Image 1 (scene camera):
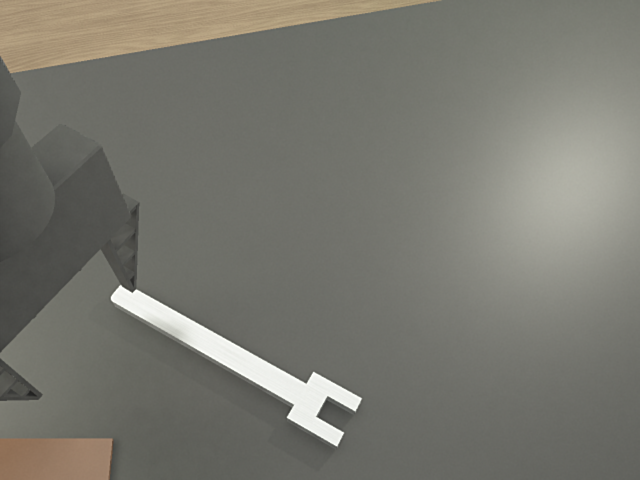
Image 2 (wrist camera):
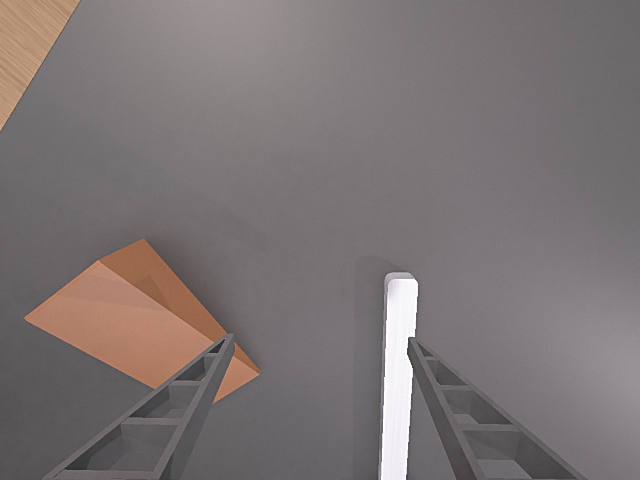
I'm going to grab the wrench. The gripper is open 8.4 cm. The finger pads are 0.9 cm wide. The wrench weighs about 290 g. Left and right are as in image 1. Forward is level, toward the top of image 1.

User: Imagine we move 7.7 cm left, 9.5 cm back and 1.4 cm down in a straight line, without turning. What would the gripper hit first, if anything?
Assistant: The wedge
